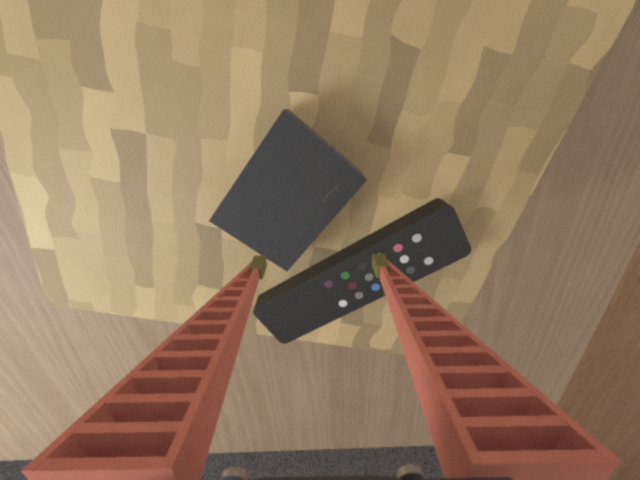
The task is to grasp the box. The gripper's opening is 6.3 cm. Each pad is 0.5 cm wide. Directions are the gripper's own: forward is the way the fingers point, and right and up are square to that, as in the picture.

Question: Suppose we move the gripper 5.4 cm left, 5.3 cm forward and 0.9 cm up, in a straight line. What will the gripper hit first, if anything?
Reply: The box

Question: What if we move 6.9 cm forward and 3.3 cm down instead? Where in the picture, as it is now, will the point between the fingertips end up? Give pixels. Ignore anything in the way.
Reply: (319, 253)

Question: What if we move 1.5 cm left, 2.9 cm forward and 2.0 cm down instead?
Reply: (299, 264)

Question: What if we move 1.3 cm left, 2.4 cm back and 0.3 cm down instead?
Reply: (295, 288)

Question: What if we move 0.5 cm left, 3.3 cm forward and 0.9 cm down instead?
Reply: (311, 247)

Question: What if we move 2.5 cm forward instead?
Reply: (319, 242)

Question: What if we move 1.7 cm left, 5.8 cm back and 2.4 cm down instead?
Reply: (283, 371)

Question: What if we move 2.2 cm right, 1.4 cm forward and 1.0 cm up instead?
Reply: (353, 235)

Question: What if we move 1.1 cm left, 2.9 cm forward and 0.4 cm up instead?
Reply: (302, 234)
